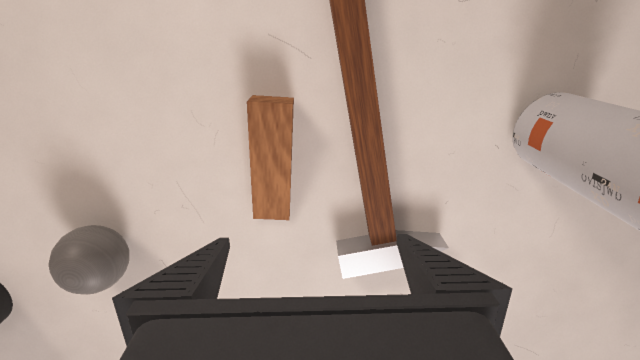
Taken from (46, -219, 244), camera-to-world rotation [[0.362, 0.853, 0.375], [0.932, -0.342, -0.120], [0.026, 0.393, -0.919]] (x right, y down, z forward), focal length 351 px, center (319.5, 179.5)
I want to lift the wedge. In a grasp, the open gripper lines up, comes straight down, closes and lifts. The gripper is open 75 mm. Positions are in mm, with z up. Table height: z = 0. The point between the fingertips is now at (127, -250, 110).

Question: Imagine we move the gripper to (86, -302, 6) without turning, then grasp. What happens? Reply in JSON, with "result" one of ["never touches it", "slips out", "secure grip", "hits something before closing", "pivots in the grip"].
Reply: {"result": "hits something before closing"}
